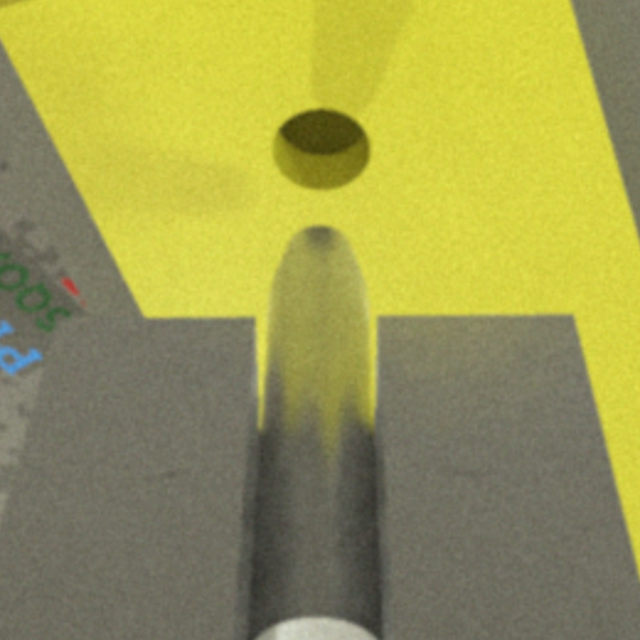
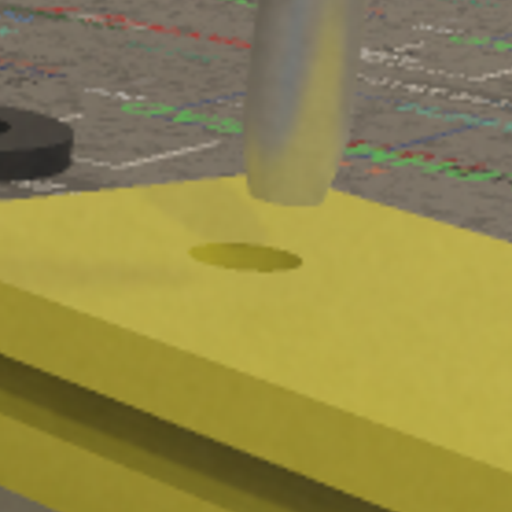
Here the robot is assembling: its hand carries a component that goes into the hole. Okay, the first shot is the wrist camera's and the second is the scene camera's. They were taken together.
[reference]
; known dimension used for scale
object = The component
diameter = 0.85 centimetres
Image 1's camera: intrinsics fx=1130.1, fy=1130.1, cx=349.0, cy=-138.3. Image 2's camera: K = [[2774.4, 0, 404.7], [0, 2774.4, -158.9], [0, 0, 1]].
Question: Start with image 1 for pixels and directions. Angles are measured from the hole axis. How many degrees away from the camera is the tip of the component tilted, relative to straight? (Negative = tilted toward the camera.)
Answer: -2°

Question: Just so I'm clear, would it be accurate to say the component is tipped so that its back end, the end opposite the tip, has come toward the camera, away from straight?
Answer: No

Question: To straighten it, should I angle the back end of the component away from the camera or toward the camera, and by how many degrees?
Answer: Toward the camera, 2 degrees

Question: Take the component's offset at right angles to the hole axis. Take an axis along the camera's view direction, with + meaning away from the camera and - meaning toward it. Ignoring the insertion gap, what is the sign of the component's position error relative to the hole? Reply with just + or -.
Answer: +

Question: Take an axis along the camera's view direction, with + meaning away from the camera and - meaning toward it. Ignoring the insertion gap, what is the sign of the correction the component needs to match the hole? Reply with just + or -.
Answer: -
